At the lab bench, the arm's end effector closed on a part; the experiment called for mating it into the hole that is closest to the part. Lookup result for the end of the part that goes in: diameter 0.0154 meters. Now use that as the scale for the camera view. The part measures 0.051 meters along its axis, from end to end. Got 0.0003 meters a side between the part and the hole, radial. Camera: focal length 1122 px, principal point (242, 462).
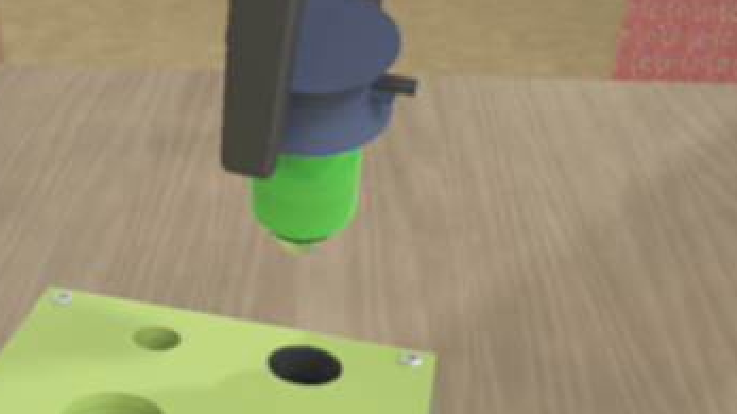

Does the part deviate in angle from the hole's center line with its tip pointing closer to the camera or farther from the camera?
Farther
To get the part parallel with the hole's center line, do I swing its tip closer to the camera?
Yes
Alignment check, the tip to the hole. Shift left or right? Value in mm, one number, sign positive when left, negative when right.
-4
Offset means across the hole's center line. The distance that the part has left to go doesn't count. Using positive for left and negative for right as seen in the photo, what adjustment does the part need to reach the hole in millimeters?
-4 mm
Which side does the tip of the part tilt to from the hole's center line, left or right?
Right
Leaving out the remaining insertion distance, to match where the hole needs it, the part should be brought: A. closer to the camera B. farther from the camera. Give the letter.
A
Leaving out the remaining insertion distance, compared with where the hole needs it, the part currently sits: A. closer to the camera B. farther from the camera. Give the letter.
B
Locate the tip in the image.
(299, 246)
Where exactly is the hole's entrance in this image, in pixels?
(304, 365)
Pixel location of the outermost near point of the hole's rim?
(302, 383)
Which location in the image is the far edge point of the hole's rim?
(306, 347)
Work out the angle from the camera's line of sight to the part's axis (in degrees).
46 degrees
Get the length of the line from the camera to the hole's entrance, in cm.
25.9 cm
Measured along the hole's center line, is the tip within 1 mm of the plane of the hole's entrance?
No
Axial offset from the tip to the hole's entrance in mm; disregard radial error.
28 mm
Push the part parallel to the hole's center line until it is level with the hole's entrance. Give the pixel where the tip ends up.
(286, 354)
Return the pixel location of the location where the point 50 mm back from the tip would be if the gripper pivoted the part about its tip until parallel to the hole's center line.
(328, 7)
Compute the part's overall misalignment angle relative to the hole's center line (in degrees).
18 degrees
